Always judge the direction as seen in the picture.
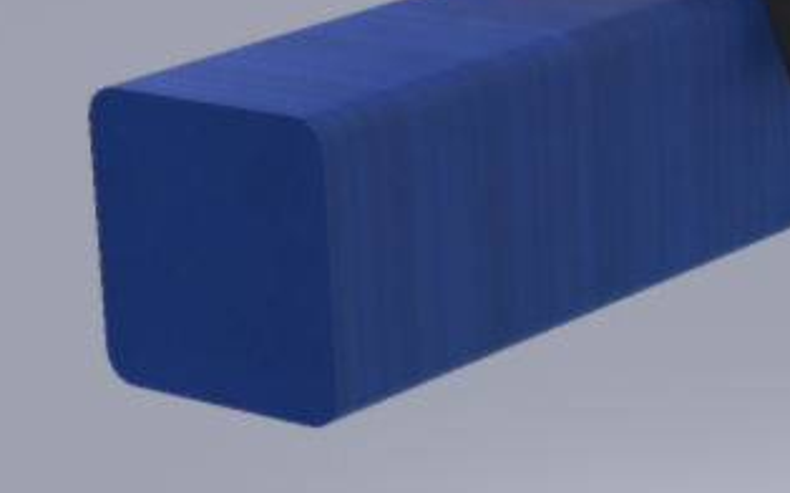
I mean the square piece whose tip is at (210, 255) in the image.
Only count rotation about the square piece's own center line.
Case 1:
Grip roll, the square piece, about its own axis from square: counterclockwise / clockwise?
Clockwise
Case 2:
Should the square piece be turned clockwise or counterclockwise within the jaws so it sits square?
Counterclockwise
